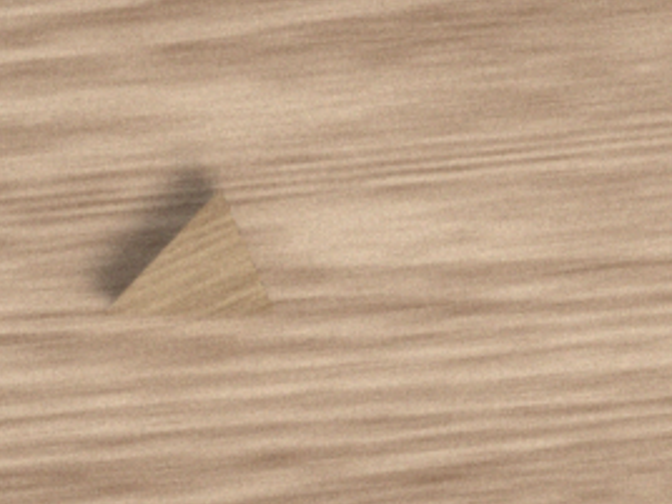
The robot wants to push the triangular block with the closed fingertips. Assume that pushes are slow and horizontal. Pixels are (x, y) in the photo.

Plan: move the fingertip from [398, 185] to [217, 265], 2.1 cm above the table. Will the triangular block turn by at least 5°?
No
